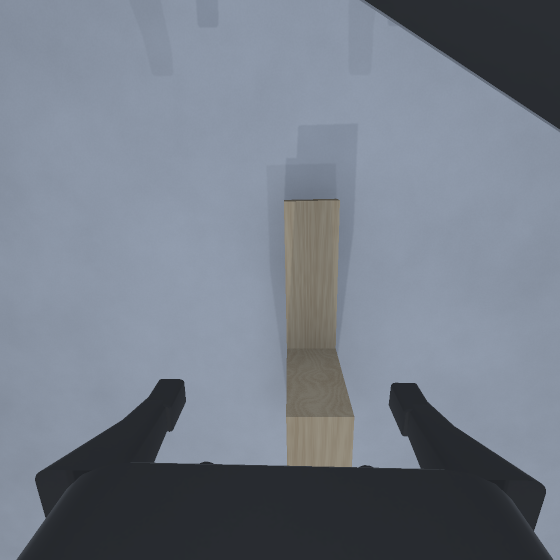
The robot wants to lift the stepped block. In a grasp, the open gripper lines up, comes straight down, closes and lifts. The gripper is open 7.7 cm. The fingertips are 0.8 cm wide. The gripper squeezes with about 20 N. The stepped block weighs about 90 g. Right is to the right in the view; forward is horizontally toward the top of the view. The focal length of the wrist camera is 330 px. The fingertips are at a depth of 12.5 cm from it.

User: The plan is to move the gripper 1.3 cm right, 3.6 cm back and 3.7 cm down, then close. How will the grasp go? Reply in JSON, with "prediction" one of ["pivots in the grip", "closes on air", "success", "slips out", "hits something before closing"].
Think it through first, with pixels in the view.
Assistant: Open fingertips: (237, 407) and (387, 409)
Their height above the table: 5.0 cm
Way in: clear.
The fingers overlap it by 2.3 cm from their tips.
Width at the pads: 2.9 cm
Once gripped, the pads press on it head-on.
Weight: about 90 g
Center of mass: (313, 379), 0.4 cm horizontally from the middle of where it's gripped
The pads can hold that.
Answer: {"prediction": "success"}

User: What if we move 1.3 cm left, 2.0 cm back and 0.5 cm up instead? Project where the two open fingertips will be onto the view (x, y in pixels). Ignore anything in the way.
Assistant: (151, 441) and (352, 445)

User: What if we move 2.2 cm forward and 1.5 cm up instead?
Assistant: (165, 361) and (410, 365)

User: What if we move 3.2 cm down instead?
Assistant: (205, 349) and (369, 351)

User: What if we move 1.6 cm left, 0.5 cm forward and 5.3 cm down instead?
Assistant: (184, 320) and (329, 322)

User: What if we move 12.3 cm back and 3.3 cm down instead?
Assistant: (220, 535) and (351, 539)

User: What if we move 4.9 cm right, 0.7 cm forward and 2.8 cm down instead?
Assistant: (309, 340) and (482, 343)

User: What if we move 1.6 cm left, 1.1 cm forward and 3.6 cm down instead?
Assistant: (171, 324) and (334, 326)
